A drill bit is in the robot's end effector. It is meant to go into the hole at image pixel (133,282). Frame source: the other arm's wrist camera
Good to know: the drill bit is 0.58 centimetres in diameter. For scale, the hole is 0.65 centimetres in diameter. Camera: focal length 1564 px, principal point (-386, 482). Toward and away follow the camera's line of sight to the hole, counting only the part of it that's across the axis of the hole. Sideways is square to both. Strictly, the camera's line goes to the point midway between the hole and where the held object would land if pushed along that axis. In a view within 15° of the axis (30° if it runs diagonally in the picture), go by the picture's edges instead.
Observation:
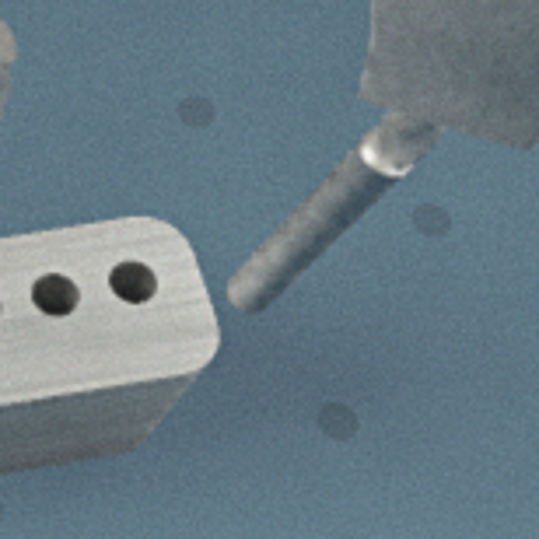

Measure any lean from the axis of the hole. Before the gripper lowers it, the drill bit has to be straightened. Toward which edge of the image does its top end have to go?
Left
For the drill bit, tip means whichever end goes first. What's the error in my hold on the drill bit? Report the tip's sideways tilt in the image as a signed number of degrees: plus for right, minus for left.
-3°
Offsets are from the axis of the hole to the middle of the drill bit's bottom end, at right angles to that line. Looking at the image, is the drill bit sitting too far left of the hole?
No
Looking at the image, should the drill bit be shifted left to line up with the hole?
Yes
